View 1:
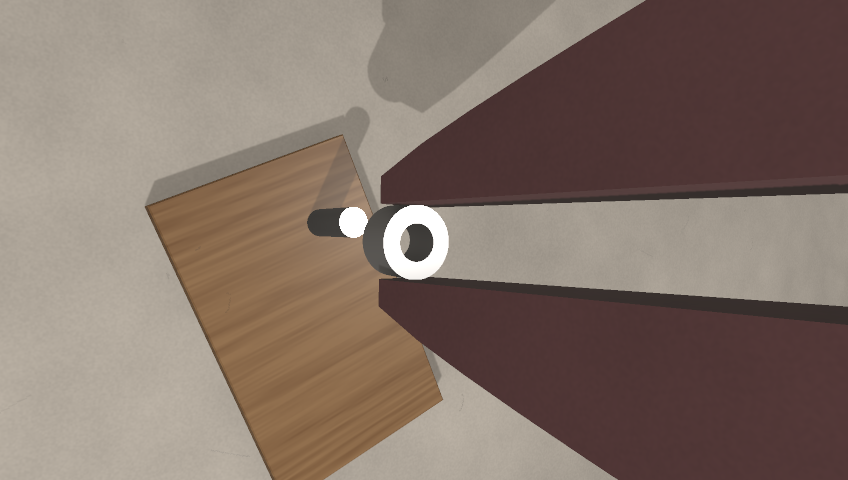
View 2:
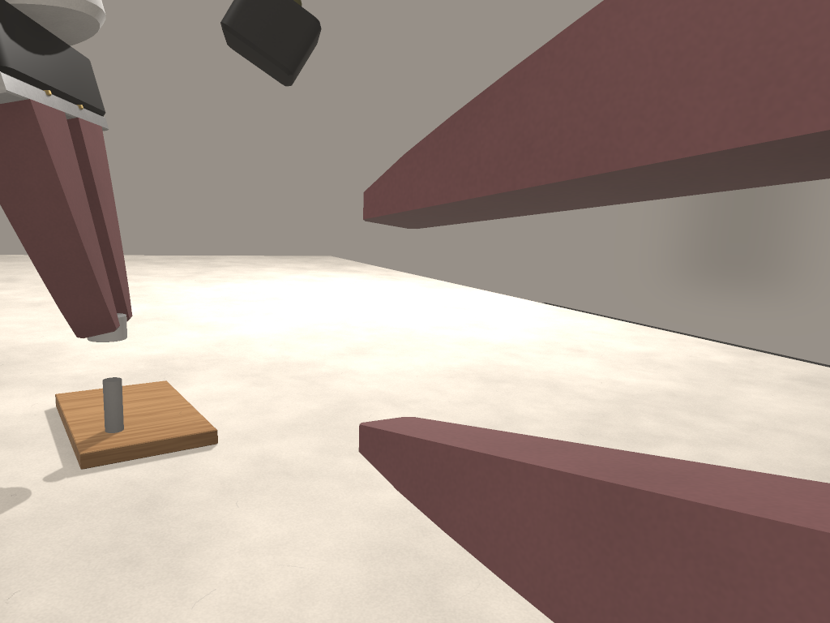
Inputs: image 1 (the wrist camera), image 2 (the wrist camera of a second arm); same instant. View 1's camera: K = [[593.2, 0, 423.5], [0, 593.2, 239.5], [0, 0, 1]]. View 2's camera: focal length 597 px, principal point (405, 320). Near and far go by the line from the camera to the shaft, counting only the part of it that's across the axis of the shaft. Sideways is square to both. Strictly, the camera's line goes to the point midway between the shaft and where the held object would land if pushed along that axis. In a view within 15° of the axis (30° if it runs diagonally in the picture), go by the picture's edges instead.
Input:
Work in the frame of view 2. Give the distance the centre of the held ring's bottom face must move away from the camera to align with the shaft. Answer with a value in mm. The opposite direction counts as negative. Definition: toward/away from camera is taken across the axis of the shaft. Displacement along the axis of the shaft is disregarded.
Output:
-4
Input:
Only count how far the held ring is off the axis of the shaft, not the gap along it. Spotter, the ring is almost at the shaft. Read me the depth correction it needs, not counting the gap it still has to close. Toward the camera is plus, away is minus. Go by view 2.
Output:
+4 mm
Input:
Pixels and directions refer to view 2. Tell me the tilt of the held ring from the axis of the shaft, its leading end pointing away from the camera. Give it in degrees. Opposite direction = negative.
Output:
-1.2
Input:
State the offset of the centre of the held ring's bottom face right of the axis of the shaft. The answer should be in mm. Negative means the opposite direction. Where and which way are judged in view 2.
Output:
-1
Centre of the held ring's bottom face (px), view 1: (394, 240)
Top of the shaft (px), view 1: (353, 222)
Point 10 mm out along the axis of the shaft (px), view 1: (372, 222)
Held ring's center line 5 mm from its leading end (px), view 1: (405, 241)
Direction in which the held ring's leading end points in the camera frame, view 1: [-0.51, -0.04, 0.86]
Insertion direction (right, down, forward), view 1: [-0.51, -0.02, 0.86]
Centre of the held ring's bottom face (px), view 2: (107, 338)
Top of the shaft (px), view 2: (112, 379)
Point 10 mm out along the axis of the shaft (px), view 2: (111, 355)
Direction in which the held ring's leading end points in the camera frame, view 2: [-0.04, 0.99, 0.16]
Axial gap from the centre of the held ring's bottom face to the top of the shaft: 16 mm
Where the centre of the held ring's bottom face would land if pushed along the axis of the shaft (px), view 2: (109, 377)
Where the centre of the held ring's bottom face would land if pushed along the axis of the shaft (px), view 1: (361, 239)
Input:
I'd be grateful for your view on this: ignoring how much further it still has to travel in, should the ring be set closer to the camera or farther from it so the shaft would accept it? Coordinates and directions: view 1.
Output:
closer
